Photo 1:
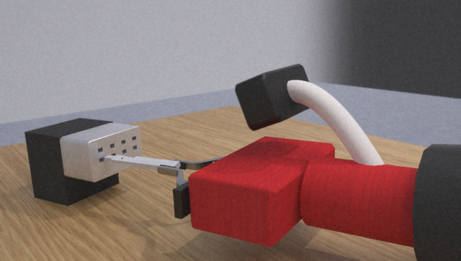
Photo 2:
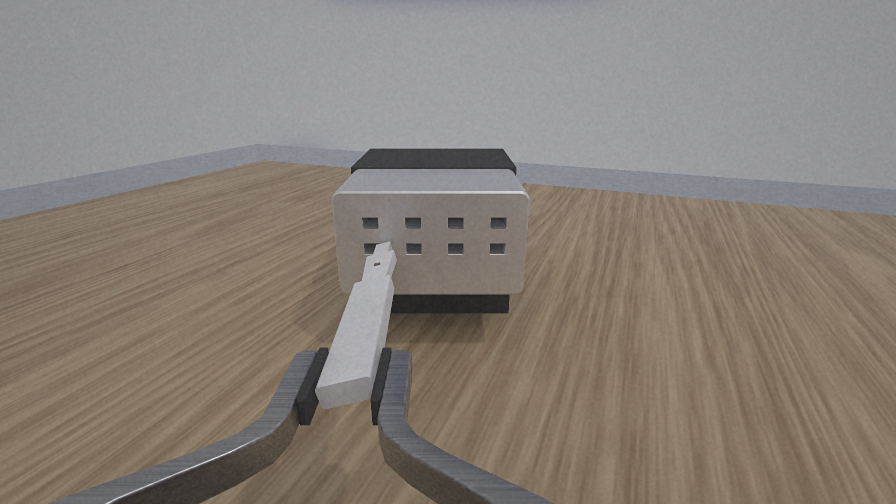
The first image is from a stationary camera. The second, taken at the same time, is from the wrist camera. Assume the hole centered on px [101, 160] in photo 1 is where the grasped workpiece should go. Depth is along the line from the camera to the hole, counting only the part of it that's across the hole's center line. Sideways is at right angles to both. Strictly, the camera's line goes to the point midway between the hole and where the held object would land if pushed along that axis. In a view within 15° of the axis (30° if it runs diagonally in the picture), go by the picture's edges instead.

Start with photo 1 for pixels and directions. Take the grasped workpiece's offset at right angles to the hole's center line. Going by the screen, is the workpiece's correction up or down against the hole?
The correction is down on the screen.

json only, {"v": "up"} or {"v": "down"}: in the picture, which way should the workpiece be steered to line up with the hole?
{"v": "down"}

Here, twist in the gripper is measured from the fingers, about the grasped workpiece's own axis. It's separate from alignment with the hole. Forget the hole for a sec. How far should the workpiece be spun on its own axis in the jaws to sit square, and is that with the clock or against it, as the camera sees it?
14 degrees with the clock

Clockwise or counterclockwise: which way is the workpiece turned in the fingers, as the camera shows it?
counterclockwise

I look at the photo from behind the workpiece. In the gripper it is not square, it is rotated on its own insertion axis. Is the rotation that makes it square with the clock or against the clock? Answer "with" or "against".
with

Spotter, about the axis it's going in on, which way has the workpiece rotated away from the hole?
Counterclockwise

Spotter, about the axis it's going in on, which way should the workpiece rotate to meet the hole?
Clockwise

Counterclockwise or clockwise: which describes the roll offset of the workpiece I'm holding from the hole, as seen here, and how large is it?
Counterclockwise, 14°.

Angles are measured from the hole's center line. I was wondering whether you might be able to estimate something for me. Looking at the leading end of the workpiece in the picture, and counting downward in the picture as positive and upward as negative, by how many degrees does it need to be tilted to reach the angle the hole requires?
-2°

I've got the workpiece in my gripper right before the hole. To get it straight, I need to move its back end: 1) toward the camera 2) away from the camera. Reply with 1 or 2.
1

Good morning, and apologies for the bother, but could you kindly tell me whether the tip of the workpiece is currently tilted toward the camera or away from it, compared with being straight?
Toward

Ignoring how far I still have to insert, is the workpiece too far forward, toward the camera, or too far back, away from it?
It's too far back.

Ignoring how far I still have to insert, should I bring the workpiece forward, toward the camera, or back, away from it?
I should bring it forward.

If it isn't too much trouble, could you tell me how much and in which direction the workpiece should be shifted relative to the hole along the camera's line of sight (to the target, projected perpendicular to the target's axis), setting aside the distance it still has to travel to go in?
3.4 mm toward the camera
